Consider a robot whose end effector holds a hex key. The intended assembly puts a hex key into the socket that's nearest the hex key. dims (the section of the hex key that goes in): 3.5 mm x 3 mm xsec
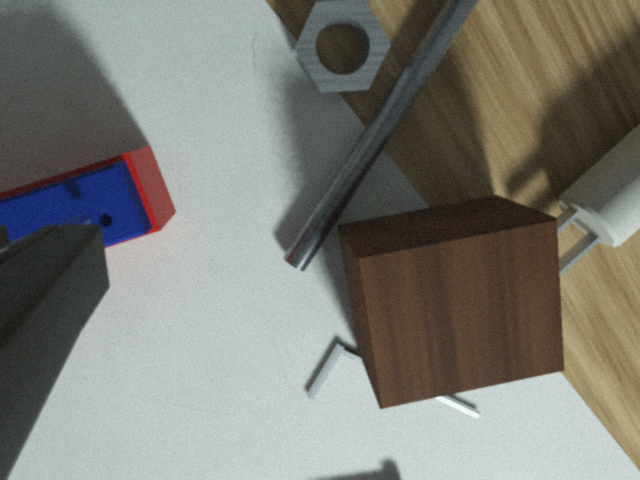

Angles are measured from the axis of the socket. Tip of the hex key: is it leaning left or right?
Left.
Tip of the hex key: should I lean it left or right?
Right.
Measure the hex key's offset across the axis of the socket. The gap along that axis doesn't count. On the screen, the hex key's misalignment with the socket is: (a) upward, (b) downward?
(a) upward
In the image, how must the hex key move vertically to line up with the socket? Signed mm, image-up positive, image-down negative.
-2 mm
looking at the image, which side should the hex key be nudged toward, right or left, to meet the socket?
right
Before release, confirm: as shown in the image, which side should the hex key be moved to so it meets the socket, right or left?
Right
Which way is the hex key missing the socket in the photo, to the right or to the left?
It's missing it to the left.
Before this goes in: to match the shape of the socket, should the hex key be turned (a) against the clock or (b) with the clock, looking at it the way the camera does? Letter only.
a
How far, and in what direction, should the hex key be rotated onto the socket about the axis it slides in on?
17 degrees counterclockwise
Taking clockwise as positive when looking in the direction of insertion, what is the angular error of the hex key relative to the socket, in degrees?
17°
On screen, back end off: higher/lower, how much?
Higher, 6°
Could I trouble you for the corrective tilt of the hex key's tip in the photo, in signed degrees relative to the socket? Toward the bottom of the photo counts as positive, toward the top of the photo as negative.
-6°
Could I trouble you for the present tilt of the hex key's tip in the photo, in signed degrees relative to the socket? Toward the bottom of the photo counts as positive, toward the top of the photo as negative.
+6°
